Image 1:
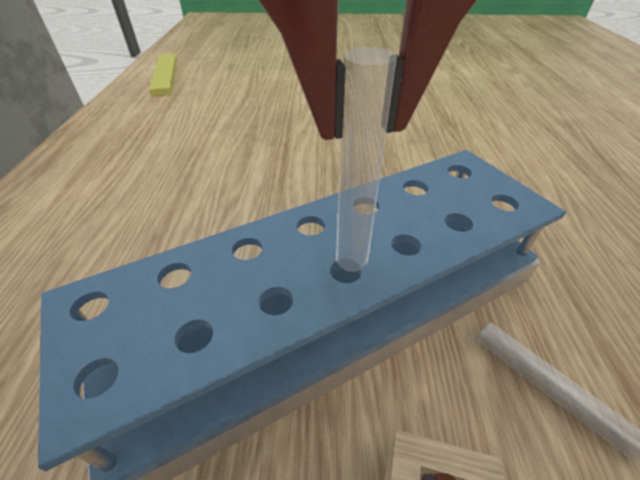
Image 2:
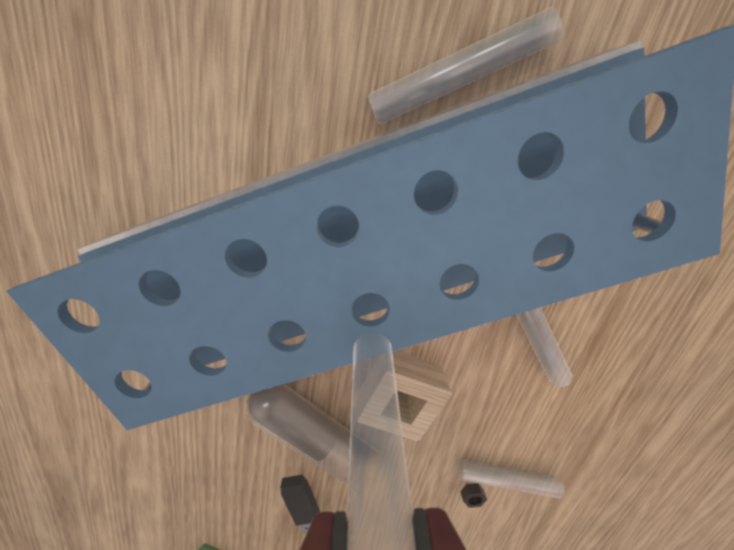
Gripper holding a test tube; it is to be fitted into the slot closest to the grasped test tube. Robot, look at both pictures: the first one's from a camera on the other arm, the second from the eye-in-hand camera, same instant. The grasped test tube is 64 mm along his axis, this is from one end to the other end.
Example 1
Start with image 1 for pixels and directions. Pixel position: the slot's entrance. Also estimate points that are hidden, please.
(345, 270)

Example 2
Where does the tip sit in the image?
(351, 260)

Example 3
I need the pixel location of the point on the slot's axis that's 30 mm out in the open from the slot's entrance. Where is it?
(351, 208)

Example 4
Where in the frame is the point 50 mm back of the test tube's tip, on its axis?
(364, 120)

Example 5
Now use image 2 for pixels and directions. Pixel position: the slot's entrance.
(370, 310)

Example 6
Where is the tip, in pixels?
(372, 346)

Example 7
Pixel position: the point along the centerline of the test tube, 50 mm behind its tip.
(381, 542)

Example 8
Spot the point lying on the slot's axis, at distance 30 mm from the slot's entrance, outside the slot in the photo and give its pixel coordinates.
(375, 374)

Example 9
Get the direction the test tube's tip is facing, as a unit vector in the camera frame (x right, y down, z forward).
[-0.01, -0.42, 0.91]

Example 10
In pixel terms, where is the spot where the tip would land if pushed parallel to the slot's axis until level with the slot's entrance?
(371, 324)

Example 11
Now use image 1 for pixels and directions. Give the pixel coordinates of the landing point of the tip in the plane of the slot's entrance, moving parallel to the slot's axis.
(349, 281)

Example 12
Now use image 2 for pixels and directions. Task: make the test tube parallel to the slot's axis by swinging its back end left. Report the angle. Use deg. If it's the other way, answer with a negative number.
-1

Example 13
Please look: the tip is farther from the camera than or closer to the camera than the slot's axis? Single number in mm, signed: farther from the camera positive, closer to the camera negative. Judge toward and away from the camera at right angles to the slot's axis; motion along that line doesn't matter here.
5

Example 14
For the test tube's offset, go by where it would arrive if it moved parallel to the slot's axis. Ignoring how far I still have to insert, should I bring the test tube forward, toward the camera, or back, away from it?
I should bring it forward.

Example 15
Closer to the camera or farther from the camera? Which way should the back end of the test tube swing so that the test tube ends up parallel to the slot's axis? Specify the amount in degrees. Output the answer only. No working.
closer, 1°
